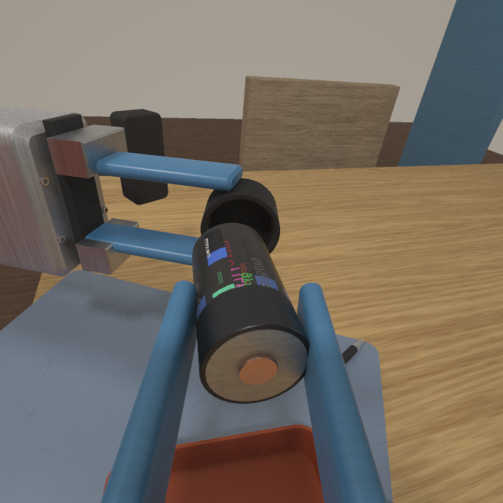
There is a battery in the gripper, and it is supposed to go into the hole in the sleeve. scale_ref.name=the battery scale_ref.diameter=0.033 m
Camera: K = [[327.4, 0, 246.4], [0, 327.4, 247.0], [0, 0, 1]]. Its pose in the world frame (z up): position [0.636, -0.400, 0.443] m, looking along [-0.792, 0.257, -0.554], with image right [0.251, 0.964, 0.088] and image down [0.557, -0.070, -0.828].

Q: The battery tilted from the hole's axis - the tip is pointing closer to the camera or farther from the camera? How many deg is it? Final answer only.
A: 1.4 degrees farther

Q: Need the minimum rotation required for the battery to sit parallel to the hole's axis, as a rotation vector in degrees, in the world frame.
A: [1, 1, -11]

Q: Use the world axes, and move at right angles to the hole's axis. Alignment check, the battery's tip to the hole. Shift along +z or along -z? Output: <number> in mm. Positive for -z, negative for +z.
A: -0.4

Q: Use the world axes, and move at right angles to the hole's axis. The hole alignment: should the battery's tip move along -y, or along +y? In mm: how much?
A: 4.0 mm +y

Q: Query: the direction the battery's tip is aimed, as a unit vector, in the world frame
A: [-0.99, 0.08, -0.07]

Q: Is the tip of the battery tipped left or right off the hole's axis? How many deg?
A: 10.8 degrees left

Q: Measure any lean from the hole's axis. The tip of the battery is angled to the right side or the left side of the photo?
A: It is angled to the left side.

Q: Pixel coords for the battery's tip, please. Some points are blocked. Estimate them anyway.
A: (229, 255)

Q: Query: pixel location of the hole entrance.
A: (240, 232)

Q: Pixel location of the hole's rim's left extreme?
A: (206, 229)

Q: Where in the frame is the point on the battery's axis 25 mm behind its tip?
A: (238, 290)

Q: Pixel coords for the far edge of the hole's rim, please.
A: (237, 260)

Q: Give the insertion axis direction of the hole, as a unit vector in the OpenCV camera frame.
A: [0.01, -0.52, 0.86]

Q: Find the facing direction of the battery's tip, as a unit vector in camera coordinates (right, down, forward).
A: [-0.18, -0.50, 0.84]

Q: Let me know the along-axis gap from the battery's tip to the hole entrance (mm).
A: 21.9

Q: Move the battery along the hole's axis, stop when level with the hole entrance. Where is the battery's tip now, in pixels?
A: (231, 232)
